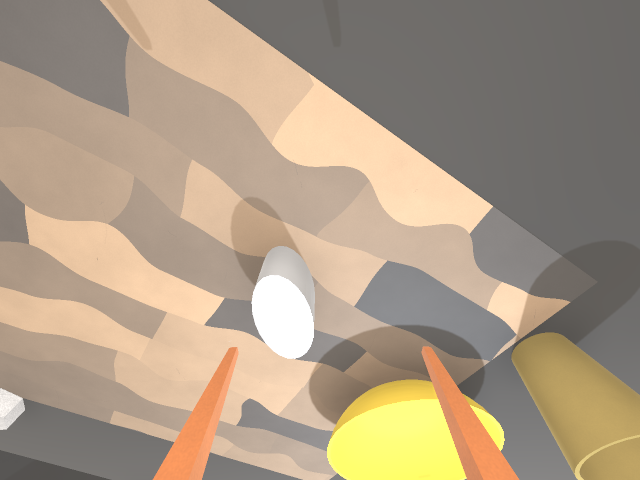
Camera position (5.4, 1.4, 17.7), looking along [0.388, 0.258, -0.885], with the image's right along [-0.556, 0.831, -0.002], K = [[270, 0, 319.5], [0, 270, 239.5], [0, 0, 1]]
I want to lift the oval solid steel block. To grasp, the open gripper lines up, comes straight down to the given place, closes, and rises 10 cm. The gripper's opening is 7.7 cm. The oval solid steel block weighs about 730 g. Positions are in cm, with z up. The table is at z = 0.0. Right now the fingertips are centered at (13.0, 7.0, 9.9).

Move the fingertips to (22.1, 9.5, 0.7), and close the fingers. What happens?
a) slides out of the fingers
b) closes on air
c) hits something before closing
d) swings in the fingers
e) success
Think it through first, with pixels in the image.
Open fingertips: (247, 334) and (335, 334)
Their height above the table: 0.7 cm
Way in: clear.
Between the pads: nothing. They close 0.6 cm to the side of it.
Answer: b

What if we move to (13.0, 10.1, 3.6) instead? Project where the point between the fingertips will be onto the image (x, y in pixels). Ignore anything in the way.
(366, 289)

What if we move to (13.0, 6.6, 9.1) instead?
(321, 331)

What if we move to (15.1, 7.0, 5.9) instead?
(306, 315)

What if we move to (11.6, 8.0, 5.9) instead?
(358, 282)

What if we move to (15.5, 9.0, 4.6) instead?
(331, 318)

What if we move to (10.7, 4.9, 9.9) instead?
(319, 291)

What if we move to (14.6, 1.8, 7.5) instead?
(218, 286)
